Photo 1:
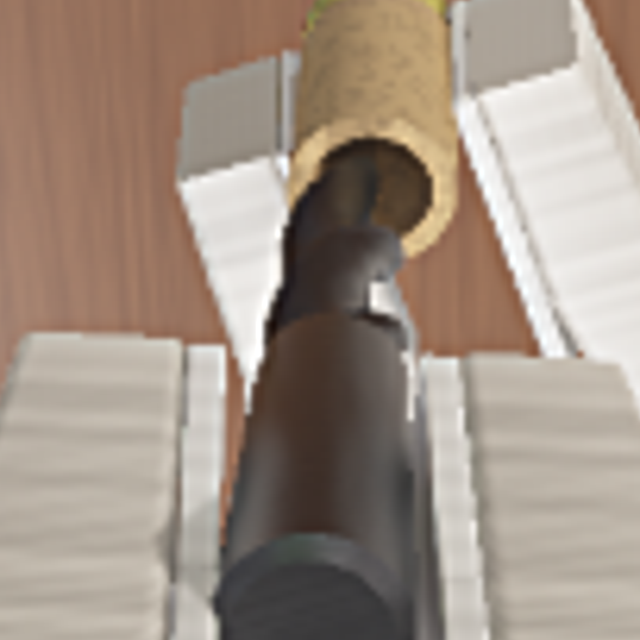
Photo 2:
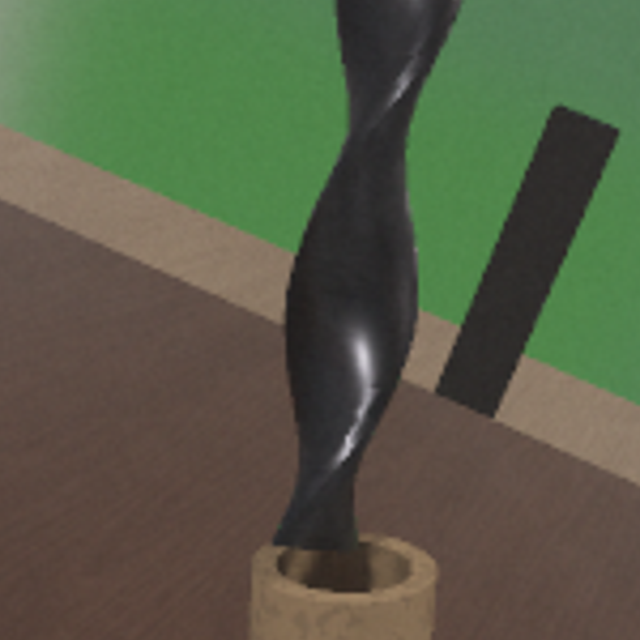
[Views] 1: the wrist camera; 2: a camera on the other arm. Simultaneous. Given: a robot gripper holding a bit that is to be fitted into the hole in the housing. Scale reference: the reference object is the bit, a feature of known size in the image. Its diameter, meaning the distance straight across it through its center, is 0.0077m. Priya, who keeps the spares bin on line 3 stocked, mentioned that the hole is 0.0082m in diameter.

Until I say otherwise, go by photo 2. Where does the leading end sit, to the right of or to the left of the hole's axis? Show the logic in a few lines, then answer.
Leading end at [316, 546], hole at [344, 565]
Gap along the axis ≈ 1.2 mm
Pushed straight in, it lands at [315, 566]
Its miss has a component of 28.9 px to the left
Scale that way ≈ 16.78 px/mm
Offset = 28.9 / 16.78 = 1.7 mm
Final answer: Left

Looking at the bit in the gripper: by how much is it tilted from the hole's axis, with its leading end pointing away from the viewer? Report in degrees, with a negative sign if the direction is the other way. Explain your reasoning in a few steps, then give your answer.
If it were straight, the bit would be seen about 68° from end-on
It's seen about 85° from end-on
Its rear end leans 85 - 68 = 17° away from the viewer, so its leading end points toward the viewer
Final answer: -17

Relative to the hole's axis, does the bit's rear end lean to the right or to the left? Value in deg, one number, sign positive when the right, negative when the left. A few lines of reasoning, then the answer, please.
Leading end at [316, 546]
20 mm back along its center line: [368, 192]
If it were straight, that would be at [331, 193]
The difference has a component of 37.4 px to the right
At about 18.35 px/mm, that's 37.4 / 18.35 = 2.0 mm
Its rear end leans asin(2.0 / 20) = 6° that way, so its leading end points to the left
Final answer: 6
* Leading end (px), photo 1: [345, 211]
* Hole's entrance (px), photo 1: [370, 192]
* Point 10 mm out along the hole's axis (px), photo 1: [366, 272]
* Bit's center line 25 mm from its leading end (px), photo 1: [337, 309]
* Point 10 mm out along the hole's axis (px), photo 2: [352, 401]
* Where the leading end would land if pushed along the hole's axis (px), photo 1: [346, 201]
